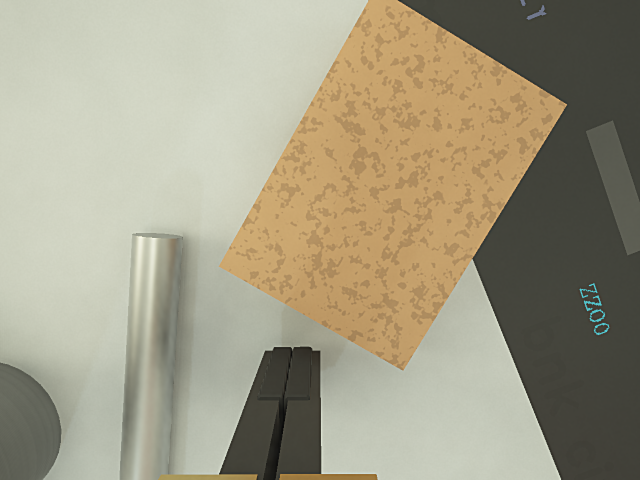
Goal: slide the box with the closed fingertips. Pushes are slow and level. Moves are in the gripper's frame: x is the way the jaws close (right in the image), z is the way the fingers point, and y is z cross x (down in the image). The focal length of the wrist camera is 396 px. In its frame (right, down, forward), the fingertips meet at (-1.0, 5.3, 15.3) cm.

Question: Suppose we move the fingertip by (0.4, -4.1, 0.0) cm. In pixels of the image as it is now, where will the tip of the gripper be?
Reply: (303, 271)

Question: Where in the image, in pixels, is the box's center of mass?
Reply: (383, 188)

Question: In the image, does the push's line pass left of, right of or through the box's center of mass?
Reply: Left of it

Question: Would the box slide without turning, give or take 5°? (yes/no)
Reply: no
